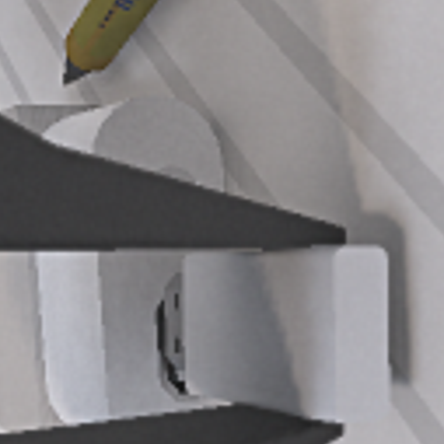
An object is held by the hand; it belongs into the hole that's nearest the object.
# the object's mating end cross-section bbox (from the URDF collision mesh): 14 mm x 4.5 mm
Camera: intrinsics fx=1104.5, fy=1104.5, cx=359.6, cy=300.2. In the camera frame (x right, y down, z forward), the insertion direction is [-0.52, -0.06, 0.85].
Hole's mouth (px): (181, 344)
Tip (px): (179, 321)
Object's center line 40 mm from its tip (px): (323, 331)
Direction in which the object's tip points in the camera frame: [-0.55, -0.01, 0.83]
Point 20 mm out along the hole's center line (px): (240, 358)
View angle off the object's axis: 24 degrees
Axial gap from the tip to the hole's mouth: 2.1 mm
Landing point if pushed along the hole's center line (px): (173, 320)
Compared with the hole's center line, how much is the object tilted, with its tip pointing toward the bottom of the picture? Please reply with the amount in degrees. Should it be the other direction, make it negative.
3
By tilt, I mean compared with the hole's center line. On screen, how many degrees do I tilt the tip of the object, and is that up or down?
3°, up
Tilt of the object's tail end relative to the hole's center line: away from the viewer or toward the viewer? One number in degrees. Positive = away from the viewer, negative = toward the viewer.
1
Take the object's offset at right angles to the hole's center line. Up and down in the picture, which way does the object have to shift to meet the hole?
Down
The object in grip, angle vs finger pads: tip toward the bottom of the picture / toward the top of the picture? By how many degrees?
Down, 2 degrees
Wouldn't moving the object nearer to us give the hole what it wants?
No
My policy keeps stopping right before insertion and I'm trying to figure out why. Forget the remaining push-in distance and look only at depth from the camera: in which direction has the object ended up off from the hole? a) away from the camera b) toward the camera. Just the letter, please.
b
